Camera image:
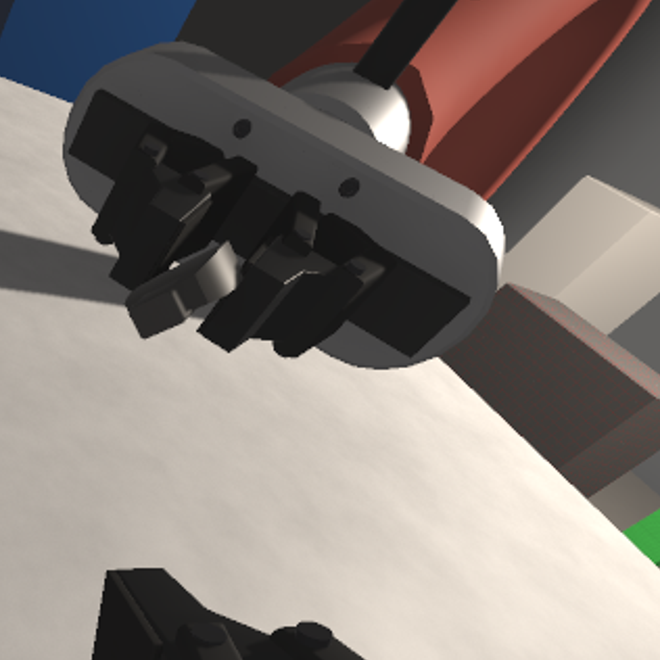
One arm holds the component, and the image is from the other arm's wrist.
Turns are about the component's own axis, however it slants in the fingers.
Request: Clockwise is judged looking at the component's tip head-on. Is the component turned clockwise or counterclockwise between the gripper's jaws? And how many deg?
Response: clockwise, 31 degrees
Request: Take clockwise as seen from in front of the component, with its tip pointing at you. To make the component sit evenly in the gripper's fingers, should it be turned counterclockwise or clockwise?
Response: counterclockwise
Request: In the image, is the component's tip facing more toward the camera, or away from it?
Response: toward
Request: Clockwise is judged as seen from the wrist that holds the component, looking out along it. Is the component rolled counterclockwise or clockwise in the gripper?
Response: counterclockwise
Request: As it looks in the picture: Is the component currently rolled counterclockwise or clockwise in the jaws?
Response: clockwise
